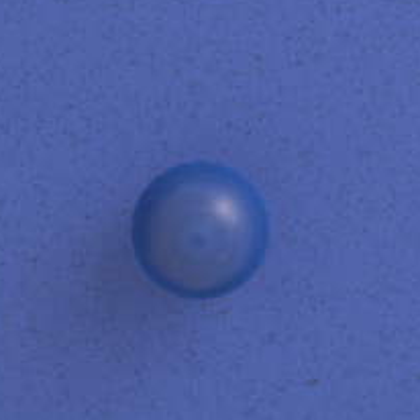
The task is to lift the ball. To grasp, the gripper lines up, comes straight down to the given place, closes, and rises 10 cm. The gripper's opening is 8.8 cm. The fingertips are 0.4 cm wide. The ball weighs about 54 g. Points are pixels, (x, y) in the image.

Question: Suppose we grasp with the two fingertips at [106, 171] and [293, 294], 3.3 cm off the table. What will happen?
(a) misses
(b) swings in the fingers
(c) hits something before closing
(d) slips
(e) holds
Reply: e
